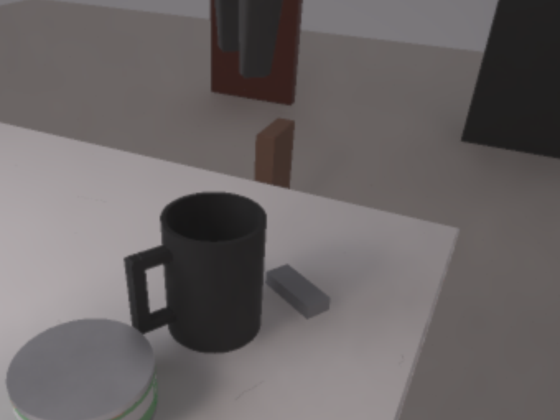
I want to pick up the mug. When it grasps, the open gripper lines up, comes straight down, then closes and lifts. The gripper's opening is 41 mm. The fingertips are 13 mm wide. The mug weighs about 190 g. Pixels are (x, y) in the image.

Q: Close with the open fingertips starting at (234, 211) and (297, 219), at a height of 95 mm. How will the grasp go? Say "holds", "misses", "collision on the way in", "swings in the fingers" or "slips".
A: misses
